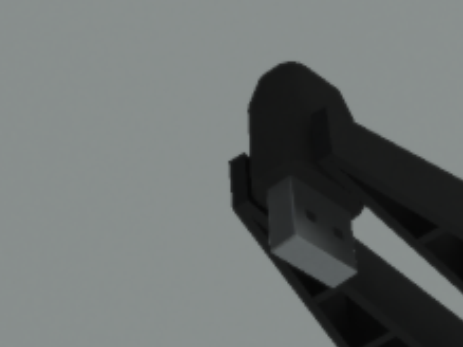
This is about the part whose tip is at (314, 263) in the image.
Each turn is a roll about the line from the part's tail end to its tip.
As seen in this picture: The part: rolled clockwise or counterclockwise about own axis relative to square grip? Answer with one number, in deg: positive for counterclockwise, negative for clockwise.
7

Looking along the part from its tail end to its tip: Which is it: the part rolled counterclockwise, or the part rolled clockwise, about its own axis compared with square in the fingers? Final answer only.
clockwise

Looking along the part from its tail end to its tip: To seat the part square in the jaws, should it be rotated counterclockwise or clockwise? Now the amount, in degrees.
7 deg counterclockwise
